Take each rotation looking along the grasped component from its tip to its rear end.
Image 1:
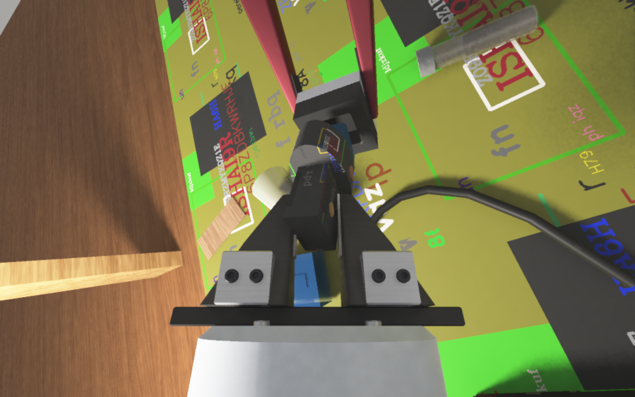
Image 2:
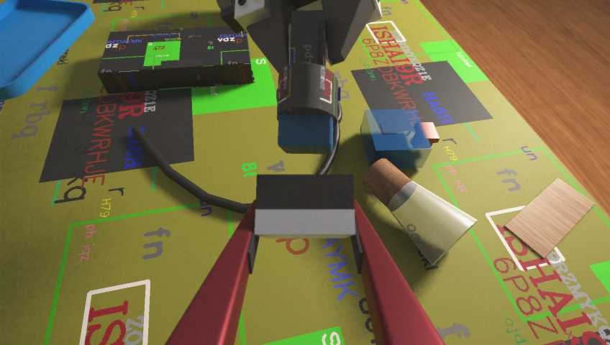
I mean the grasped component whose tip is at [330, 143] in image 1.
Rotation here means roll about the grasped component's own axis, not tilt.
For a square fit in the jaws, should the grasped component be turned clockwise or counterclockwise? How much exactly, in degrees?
18.2° counterclockwise
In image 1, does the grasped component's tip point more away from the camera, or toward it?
Away
